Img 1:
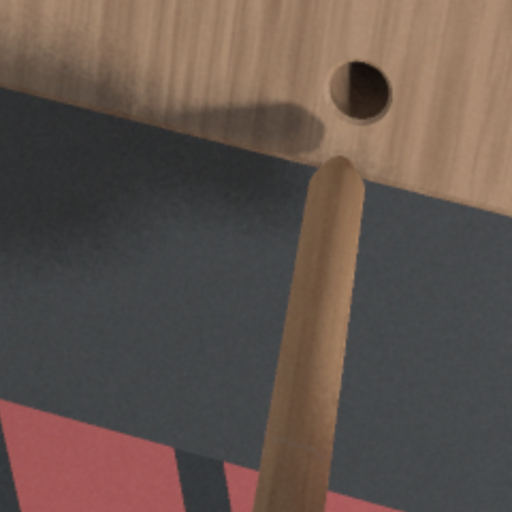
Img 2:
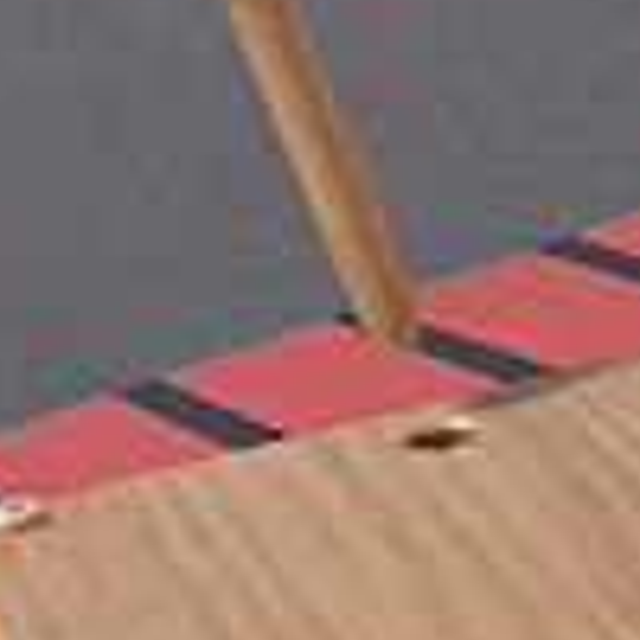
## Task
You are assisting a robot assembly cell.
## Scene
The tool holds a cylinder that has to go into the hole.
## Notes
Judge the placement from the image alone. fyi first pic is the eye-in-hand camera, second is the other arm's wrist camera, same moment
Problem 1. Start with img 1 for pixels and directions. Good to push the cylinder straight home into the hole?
Not yet. Swing the cylinder's back end 9.1° to the left and 16.9° toward the top of the picture, pivoting on its tip. Shift the cylinder 5.7 mm toward the top of the picture. Then push it straight in.
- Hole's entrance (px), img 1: (357, 92)
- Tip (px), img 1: (339, 166)
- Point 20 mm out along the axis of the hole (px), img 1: (299, 166)
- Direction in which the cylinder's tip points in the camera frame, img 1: [0.01, -0.57, 0.82]
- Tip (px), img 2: (406, 348)
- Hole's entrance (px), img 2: (441, 436)
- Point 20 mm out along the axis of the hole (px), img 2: (409, 209)
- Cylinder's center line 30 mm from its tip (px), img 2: (271, 31)
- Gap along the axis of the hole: 6.4 mm
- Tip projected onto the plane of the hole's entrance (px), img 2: (416, 419)
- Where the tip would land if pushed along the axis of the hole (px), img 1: (356, 143)
